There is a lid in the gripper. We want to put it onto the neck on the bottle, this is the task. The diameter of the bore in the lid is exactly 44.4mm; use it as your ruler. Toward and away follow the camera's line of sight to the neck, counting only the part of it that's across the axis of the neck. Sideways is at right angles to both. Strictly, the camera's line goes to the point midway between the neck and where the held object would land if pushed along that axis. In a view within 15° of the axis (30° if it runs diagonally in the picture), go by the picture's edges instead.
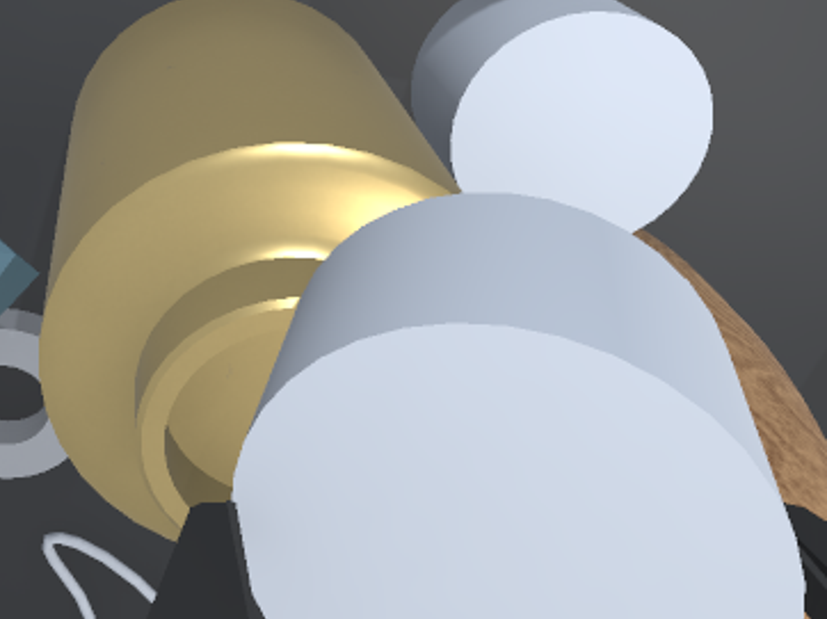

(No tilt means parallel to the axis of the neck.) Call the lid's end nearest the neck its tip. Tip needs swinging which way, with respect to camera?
Toward the camera.
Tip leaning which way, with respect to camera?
Away from the camera.
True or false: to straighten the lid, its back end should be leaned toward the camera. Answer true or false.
false
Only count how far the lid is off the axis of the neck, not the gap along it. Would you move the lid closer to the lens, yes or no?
No
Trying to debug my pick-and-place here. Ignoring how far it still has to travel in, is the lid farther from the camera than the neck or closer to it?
Closer
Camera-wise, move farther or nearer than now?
Farther
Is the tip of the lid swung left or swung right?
It's swung right.
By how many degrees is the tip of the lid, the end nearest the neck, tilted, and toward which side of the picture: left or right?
17° to the right
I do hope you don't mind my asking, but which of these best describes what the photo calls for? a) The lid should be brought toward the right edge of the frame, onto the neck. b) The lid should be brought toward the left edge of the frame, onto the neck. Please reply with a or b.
b
